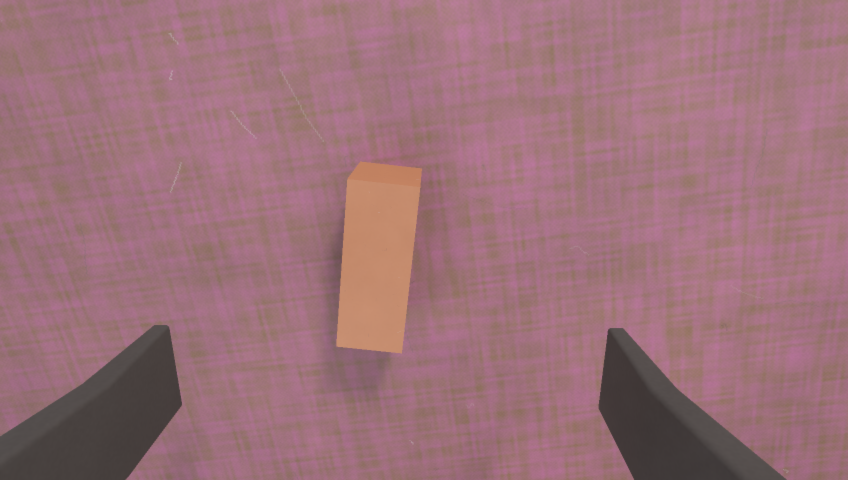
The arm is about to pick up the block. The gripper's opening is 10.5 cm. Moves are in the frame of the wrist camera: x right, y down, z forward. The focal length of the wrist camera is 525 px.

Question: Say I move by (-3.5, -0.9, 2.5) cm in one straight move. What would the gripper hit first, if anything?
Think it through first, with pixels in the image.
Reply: Path of the gripper's tip: (388, 368) to (273, 317)
Height above the table: 6.0 cm to 3.4 cm
Nothing is in the way.
Answer: Nothing
